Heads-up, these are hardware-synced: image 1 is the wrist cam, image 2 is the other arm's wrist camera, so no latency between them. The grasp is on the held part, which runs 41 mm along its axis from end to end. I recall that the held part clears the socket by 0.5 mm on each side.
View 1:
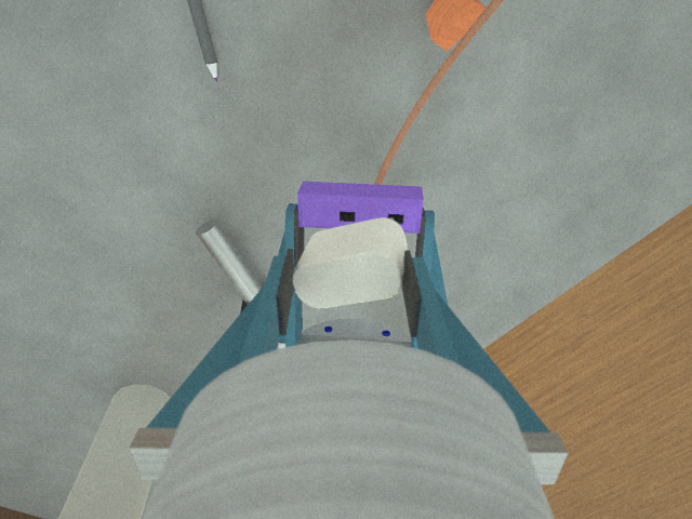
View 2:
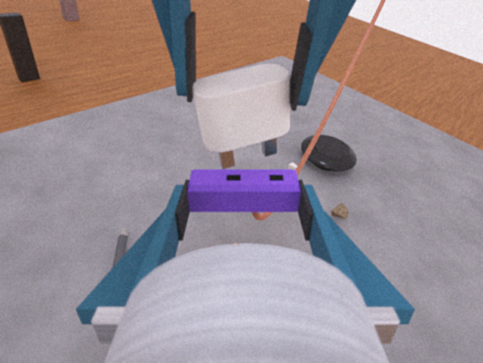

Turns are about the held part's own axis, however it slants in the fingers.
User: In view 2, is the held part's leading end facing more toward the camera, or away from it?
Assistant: Away
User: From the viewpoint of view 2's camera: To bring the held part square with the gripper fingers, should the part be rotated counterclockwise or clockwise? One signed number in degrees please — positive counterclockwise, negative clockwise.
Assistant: -19.5
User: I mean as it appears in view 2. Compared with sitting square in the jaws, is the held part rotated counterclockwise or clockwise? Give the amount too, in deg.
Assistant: Counterclockwise, 19.5 deg
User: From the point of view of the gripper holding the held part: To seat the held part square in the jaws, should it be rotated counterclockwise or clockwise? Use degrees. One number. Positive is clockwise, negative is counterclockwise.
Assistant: 19.5
